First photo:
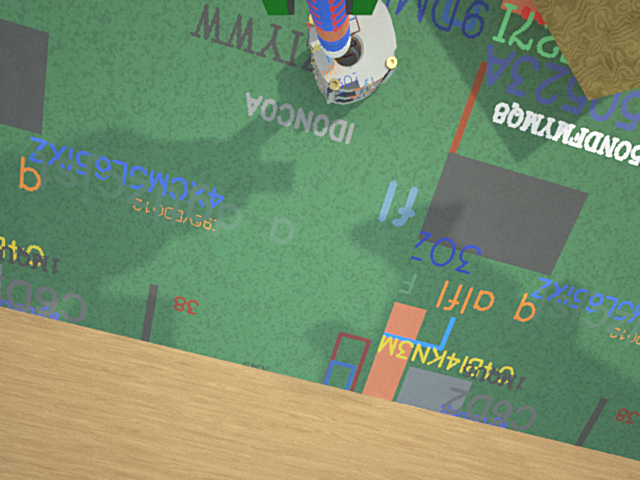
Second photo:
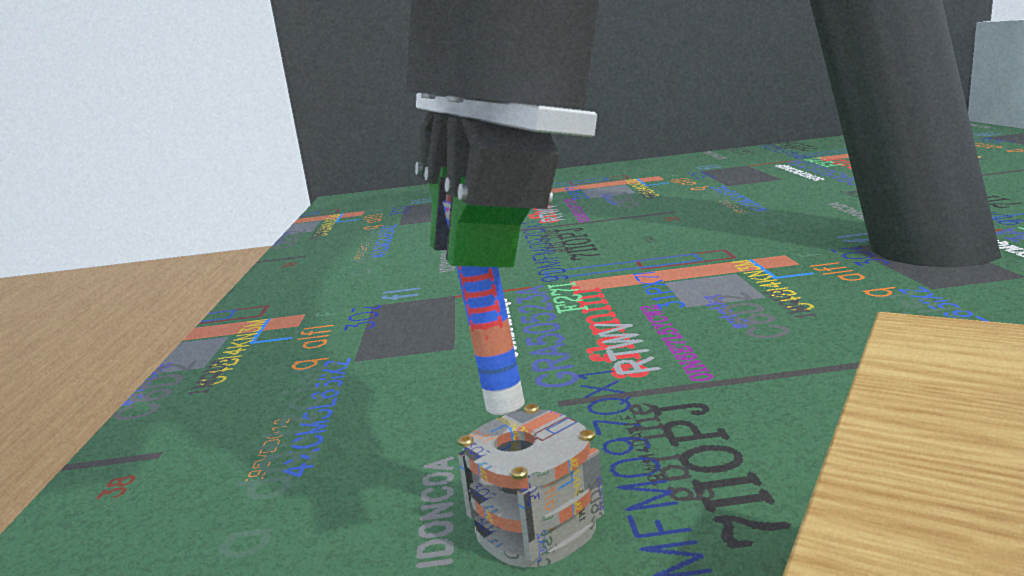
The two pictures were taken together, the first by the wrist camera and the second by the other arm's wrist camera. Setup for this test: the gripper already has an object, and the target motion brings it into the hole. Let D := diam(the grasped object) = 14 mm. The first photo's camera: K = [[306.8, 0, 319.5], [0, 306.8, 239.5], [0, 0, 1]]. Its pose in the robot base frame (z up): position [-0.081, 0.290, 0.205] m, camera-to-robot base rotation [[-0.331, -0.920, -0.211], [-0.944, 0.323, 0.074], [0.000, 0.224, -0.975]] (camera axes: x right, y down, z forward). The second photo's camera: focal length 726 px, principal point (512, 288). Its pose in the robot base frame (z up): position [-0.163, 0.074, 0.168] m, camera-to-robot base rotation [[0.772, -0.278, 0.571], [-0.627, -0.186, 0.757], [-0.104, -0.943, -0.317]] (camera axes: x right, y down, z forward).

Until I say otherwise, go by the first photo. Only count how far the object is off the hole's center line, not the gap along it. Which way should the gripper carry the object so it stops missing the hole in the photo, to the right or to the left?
It should carry it to the right.

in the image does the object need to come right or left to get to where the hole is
right

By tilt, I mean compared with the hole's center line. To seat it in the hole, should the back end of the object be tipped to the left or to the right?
right

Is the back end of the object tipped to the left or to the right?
left

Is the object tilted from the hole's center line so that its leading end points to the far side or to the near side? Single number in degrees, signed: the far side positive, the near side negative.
4

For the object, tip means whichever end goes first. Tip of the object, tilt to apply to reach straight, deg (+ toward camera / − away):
4°
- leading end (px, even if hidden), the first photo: (335, 41)
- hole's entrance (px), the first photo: (347, 49)
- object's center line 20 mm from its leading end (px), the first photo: (332, 24)
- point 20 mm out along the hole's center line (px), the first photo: (351, 32)
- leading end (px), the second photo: (505, 407)
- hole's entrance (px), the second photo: (513, 438)
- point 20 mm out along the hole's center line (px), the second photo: (507, 388)
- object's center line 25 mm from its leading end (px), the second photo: (492, 342)
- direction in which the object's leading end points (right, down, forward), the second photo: [0.18, 0.96, 0.23]
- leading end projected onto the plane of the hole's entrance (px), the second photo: (508, 430)
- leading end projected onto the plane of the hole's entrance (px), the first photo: (334, 49)

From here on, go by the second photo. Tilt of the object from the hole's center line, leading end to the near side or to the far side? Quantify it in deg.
5 deg to the near side
